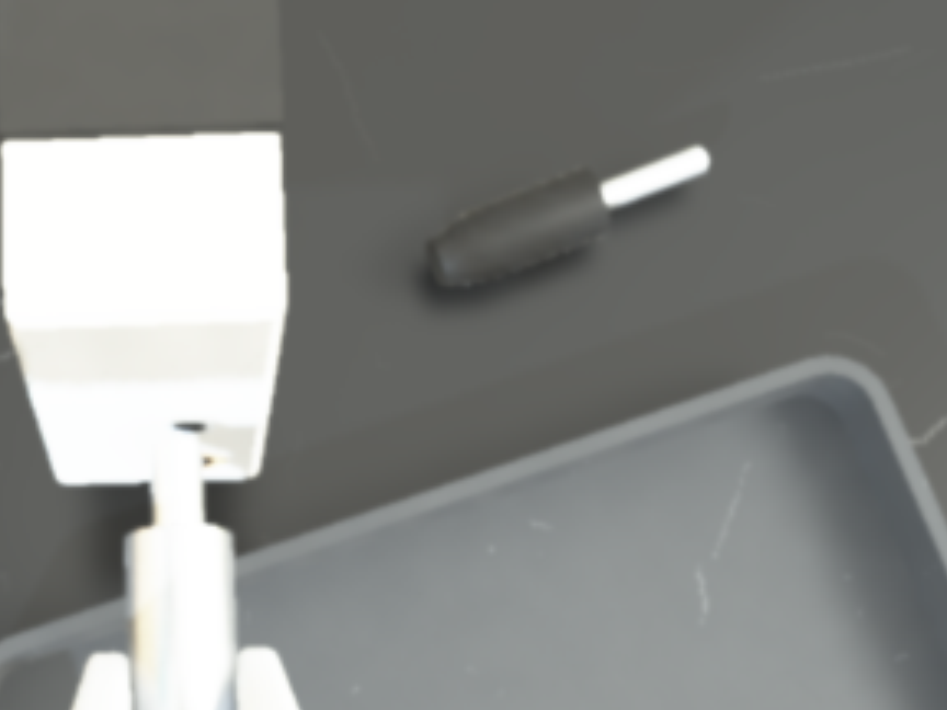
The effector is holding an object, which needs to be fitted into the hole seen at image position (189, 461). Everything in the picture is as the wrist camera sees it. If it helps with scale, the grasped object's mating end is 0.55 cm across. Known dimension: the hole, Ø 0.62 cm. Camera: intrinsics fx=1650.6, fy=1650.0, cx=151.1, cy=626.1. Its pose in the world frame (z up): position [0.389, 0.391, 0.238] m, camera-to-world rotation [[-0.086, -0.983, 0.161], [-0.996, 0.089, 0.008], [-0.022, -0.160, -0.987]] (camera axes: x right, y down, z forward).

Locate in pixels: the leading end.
[175, 439]

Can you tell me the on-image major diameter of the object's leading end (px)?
35

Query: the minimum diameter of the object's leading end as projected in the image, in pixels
9

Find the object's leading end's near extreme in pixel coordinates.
[175, 434]

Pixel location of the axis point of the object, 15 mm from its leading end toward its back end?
[179, 573]

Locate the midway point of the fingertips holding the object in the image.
[183, 688]

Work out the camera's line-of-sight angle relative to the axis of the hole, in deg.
75.1

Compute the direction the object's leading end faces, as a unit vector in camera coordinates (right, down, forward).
[-0.03, -0.99, 0.16]

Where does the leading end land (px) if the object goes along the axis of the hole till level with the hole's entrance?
[175, 418]

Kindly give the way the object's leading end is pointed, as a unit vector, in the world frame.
[1.00, -0.06, 0.00]

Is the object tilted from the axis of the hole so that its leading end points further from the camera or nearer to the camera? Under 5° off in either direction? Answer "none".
none

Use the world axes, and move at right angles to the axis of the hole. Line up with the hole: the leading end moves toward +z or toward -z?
-z

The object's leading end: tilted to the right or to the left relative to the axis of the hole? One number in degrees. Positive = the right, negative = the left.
0.0

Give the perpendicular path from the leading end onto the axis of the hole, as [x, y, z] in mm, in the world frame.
[-0.1, -1.6, -18.6]

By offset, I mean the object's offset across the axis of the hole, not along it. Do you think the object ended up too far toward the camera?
Yes

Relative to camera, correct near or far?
Far

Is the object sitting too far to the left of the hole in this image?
Yes

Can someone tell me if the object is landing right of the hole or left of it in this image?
It's landing left of it.

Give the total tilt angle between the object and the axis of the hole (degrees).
0.0

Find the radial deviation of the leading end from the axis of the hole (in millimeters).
19
